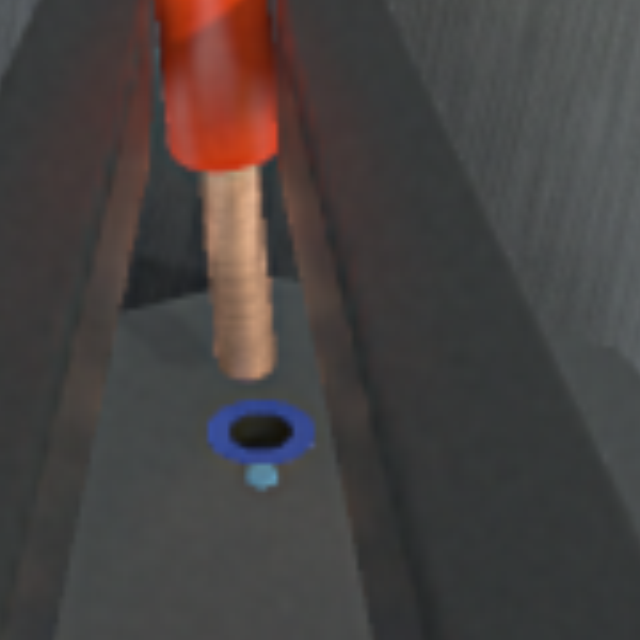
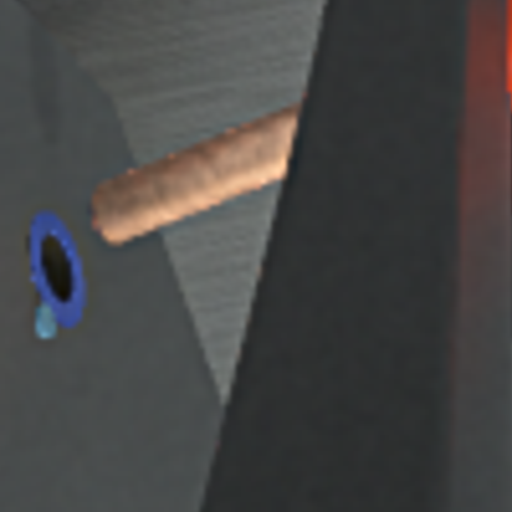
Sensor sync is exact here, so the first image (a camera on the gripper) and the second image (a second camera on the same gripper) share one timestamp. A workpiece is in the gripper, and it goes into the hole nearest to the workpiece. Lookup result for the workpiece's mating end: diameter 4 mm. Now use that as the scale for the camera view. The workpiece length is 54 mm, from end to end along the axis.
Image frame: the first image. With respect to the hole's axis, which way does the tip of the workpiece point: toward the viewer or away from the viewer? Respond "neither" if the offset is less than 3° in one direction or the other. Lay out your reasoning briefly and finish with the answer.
If it were straight, the workpiece would be seen about 57° from end-on
It's seen about 53° from end-on
Its tail end leans 57 - 53 = 4° toward the viewer, so its tip points away from the viewer
=> away
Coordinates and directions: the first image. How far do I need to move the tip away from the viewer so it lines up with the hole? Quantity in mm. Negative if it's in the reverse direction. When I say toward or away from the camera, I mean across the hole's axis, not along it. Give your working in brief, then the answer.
The first image: tip at [247, 368], hole at [260, 432]
The second image: tip at [101, 216], hole at [56, 268]
Let g be the gap along the axis, d the offset away from the first image's camera, and s the offset to the right in the first image
s ≈ -0.8 mm
In the first image it looks 4.1 mm out along the axis: 0.83 g + 0.56 d = 4.1
In the second image it looks -2.1 mm across the axis (down is positive): -0.55 d + 0.84 s = -2.1
Solving: g = 3.2 mm, d = 2.6 mm
=> -2.6
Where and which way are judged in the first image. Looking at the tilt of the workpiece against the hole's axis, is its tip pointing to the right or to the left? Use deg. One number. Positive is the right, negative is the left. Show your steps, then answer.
Tip at [247, 368]
20 mm back along its center line: [222, 114]
If it were straight, that would be at [243, 104]
The difference has a component of 21.0 px to the left
At about 14.89 px/mm, that's 21.0 / 14.89 = 1.4 mm
Its tail end leans asin(1.4 / 20) = 4° that way, so its tip points to the right
=> 4
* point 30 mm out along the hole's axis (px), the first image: [255, 28]
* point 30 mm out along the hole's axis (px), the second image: [474, 112]
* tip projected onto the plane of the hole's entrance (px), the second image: [58, 232]
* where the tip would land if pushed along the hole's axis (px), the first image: [248, 409]
